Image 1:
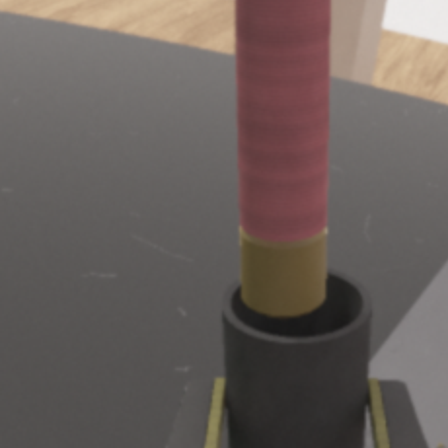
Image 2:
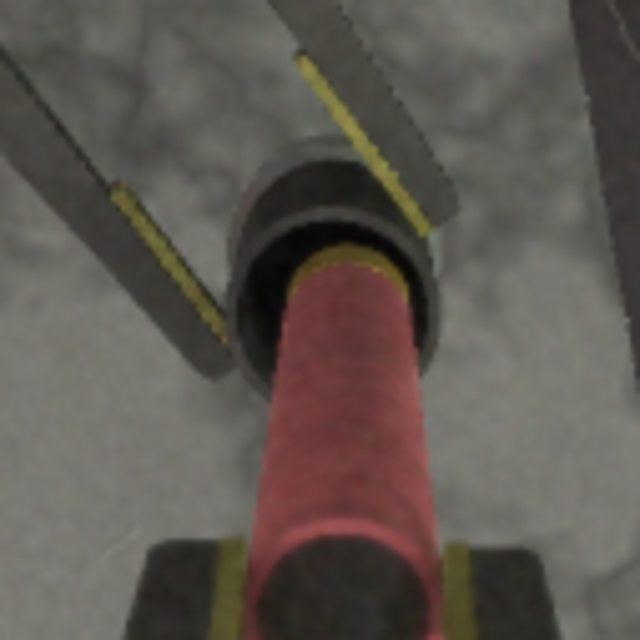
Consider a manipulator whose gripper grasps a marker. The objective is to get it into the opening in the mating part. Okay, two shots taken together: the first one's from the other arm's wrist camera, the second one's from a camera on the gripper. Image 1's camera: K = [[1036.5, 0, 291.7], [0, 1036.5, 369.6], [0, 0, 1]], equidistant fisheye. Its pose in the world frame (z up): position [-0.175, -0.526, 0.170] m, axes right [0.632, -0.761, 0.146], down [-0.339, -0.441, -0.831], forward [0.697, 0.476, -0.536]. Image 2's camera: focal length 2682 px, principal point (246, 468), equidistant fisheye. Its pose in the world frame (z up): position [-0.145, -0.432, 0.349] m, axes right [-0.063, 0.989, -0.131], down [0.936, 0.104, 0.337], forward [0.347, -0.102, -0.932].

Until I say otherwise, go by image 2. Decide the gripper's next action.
It's lined up and straight, so push it straight in.
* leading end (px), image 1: (283, 299)
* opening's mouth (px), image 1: (296, 301)
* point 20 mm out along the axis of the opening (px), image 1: (297, 172)
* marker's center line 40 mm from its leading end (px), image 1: (282, 25)
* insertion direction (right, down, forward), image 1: [0.00, 0.82, 0.58]
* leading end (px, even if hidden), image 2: (347, 303)
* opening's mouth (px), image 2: (332, 315)
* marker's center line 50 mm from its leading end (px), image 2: (346, 408)
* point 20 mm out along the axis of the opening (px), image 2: (331, 353)
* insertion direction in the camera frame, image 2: [0.04, -0.23, 0.97]
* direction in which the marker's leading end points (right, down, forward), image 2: [0.04, -0.23, 0.97]
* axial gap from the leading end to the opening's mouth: 0.4 mm
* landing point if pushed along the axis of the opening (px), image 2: (347, 303)
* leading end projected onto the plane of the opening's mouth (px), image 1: (283, 301)
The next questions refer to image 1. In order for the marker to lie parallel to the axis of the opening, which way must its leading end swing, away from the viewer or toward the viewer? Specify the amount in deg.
0 degrees
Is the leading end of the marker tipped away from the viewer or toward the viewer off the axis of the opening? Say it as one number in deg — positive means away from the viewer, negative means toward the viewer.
0
